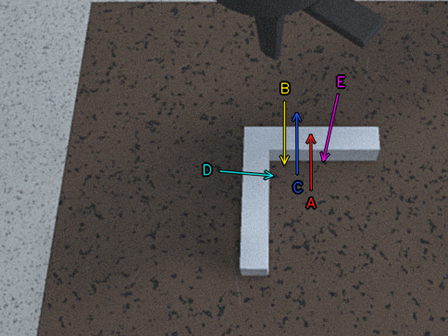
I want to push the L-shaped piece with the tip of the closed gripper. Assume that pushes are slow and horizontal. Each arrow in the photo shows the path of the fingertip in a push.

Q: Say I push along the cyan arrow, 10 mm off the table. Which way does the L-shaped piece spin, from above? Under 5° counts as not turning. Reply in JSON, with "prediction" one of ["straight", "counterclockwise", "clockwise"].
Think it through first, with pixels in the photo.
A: The push goes from [219, 171] to [272, 175].
In the photo, it goes mostly right.
The center of mass is at [285, 174].
The push's line passes through the center of mass.
Pushing right, through the center of mass, slides it with almost no turn.
Answer: {"prediction": "straight"}
